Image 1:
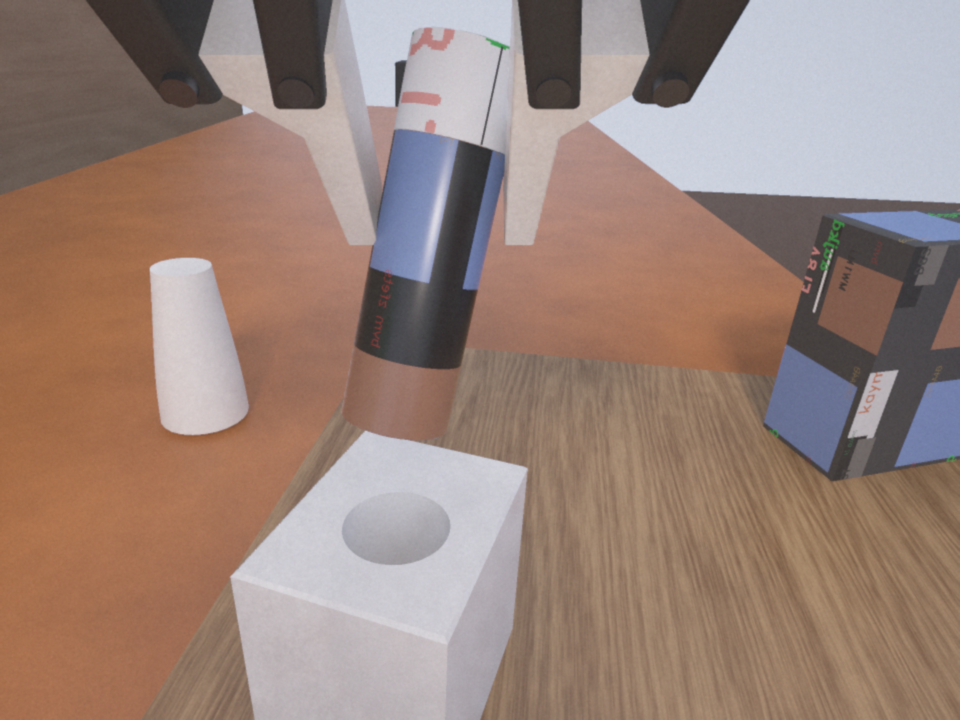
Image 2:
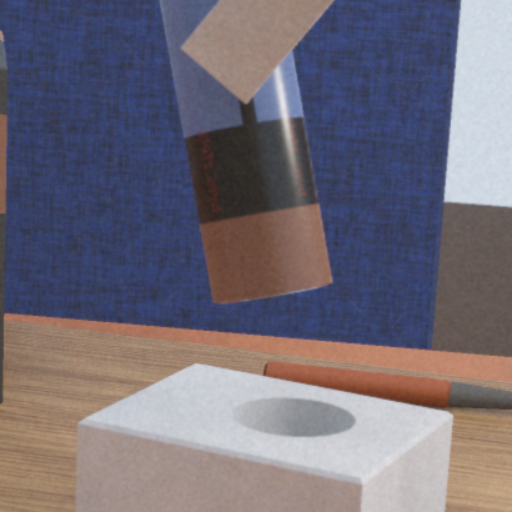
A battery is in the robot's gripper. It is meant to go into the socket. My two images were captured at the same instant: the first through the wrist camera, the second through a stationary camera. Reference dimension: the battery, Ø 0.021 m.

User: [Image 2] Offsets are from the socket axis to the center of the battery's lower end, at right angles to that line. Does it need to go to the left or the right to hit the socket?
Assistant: right
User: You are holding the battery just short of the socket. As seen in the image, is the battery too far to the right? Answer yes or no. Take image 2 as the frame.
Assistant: No
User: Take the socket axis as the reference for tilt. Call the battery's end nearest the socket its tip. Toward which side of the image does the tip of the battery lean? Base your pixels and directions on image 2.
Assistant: Right
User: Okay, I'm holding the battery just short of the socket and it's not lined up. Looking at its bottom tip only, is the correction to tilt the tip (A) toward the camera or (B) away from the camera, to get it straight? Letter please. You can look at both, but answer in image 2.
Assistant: B
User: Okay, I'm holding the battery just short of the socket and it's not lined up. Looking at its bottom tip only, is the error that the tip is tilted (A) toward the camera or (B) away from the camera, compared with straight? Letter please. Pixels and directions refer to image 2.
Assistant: A
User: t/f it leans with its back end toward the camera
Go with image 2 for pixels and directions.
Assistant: false
